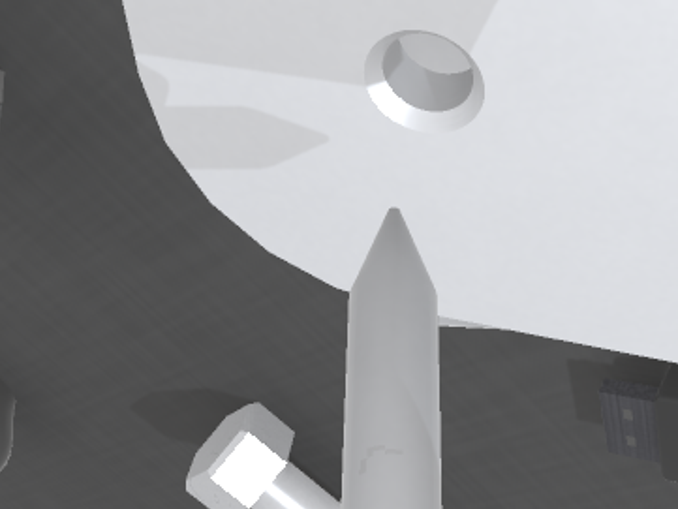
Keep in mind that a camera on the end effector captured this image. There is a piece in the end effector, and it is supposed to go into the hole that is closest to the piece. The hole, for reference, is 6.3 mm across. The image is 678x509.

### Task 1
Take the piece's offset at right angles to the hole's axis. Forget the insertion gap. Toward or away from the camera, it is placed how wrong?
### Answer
Too far away from the camera
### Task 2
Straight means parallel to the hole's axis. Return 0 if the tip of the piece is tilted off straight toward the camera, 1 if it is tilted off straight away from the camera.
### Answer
1
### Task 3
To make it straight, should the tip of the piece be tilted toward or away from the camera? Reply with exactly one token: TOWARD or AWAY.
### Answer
TOWARD
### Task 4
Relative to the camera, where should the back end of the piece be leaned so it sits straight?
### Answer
Away from the camera
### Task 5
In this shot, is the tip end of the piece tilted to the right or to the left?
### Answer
It's tilted to the left.
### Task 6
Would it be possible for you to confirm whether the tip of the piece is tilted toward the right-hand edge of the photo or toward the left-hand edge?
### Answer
It is tilted toward the left-hand edge.
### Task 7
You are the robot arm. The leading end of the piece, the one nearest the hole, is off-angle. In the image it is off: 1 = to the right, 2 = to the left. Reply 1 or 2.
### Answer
2
